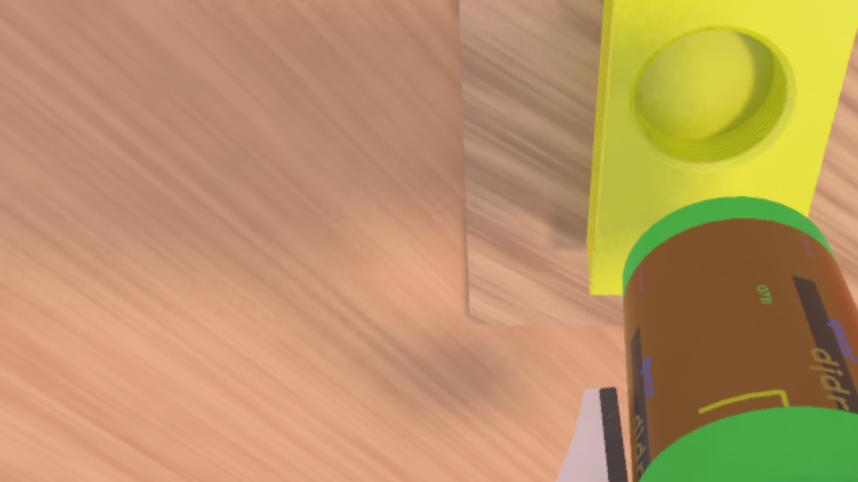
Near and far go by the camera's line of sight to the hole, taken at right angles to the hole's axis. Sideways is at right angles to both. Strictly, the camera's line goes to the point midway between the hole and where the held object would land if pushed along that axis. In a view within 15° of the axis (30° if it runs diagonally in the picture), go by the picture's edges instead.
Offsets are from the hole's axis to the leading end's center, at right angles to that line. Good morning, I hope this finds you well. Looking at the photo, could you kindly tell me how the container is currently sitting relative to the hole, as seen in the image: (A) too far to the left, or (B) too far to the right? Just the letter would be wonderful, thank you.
A
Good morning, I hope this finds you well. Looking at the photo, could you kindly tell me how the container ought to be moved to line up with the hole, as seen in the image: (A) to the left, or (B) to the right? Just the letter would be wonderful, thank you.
B
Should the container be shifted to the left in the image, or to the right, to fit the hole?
It should be shifted to the right.
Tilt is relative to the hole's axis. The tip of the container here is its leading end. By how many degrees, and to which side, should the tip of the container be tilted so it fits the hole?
2° to the left
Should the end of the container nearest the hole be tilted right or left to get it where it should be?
left
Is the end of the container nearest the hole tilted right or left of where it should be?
right
